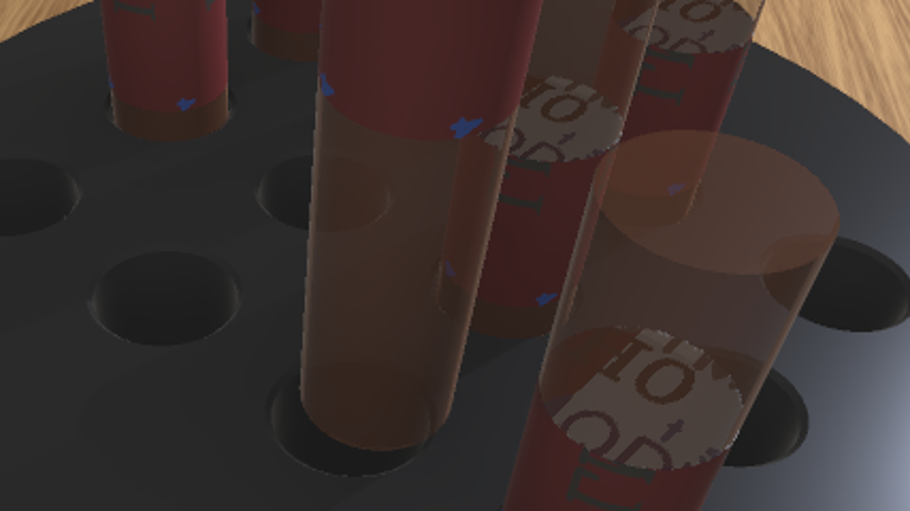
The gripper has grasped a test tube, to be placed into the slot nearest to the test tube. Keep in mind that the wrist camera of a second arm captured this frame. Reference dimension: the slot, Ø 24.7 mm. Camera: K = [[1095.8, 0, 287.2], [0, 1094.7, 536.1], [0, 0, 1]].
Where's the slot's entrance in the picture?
[351, 412]
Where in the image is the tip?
[375, 396]
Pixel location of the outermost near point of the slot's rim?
[344, 471]
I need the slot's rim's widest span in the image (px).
160 px
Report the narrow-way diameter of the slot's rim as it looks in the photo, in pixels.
114 px
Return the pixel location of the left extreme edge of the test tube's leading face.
[307, 389]
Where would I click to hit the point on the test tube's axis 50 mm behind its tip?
[416, 104]
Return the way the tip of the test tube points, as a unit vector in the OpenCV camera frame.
[-0.03, 0.58, 0.81]
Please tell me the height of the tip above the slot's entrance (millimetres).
2 mm
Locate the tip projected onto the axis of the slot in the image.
[351, 404]
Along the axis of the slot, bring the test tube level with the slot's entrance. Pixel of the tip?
[374, 404]
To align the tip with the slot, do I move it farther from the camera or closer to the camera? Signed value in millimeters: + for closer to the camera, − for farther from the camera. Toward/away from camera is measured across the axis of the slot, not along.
2
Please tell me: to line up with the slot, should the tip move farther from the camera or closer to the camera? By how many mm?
Closer, 2 mm
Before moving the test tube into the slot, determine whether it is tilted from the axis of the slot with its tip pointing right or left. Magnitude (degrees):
Left, 1°
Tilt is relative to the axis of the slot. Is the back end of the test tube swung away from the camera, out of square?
No
